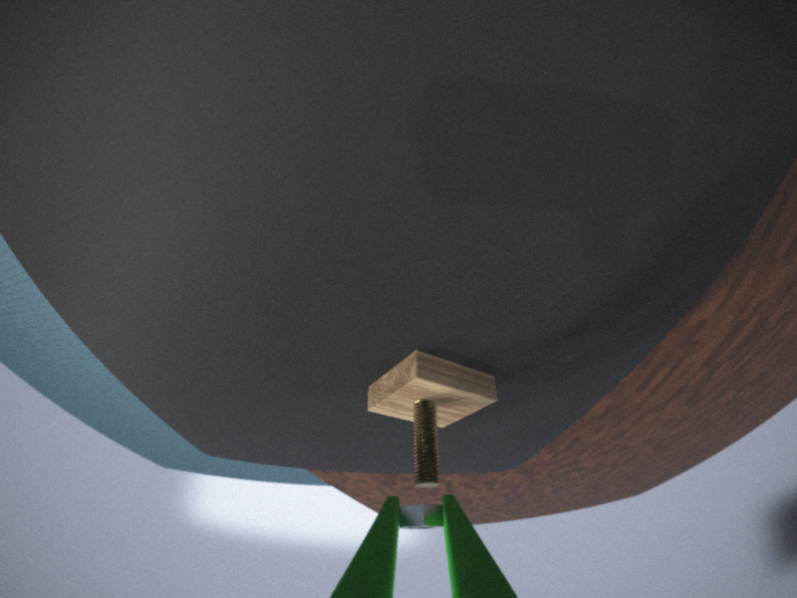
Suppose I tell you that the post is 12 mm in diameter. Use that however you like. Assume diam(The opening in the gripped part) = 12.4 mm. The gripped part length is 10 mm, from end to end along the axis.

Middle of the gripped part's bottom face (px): (420, 506)
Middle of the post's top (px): (427, 485)
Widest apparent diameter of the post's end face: 25 px
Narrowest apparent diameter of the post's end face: 5 px
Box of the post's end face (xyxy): [414, 482, 439, 487]
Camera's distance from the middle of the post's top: 17.6 cm
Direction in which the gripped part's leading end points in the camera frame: [0.00, -0.77, 0.64]
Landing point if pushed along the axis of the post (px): (420, 487)

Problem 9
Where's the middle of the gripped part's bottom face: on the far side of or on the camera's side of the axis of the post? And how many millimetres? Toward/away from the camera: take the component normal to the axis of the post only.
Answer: Can't tell exactly from this view: somewhere between 4 mm to the camera's side and 7 mm to the far side. I'd look again from closer, or from another side.

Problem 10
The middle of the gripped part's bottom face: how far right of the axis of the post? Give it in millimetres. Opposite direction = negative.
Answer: -3
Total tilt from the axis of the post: 0°
